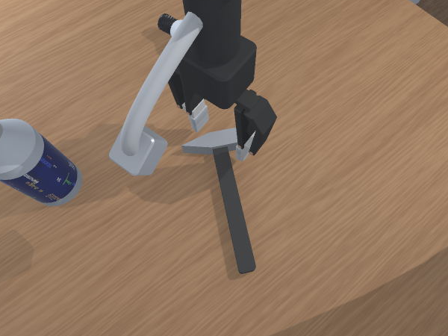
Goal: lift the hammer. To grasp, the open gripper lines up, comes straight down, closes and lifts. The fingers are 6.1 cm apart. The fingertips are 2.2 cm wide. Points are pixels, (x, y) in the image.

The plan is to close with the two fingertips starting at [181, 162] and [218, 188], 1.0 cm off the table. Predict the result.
A finger hits the hammer on the way in.
